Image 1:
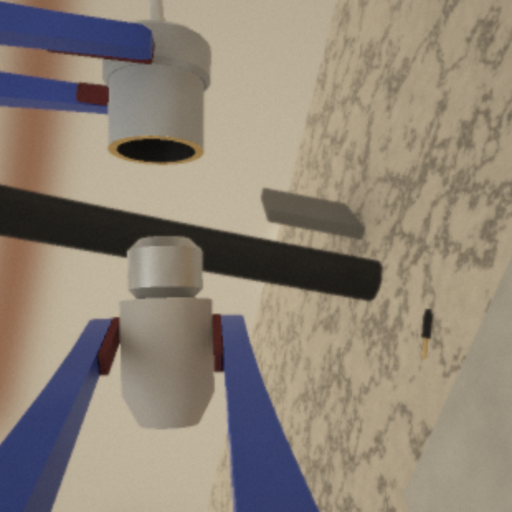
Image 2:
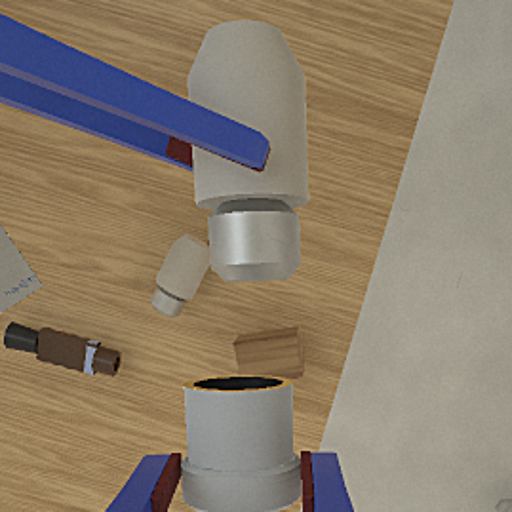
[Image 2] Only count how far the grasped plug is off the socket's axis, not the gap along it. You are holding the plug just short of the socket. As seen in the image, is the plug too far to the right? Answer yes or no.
Yes
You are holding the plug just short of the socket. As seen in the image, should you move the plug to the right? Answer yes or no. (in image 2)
No
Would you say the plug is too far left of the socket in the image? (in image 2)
No
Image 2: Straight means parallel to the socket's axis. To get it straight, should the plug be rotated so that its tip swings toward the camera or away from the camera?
Away from the camera
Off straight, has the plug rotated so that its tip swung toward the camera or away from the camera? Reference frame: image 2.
Toward the camera
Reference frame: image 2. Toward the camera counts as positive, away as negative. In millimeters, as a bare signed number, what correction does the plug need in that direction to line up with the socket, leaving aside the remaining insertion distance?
1.4
